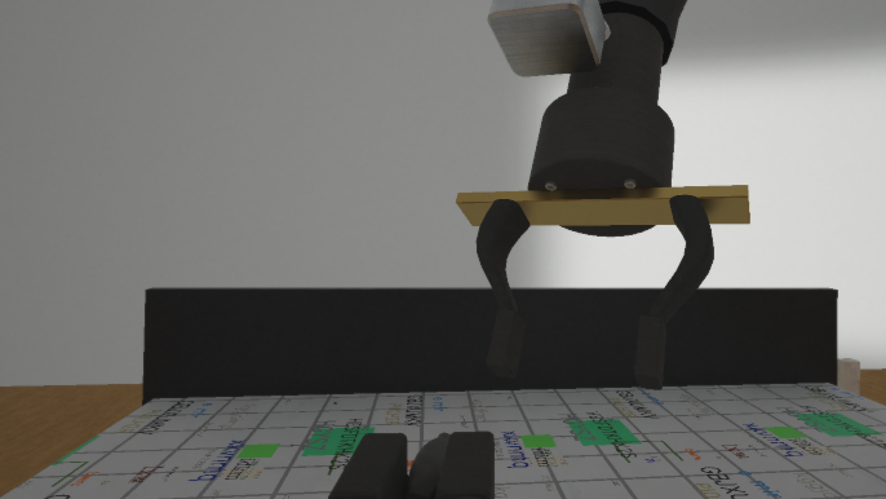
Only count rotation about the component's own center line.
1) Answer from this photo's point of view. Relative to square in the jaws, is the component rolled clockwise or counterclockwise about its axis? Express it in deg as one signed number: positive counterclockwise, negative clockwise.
-17

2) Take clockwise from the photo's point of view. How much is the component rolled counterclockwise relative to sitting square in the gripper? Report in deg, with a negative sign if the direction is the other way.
-17
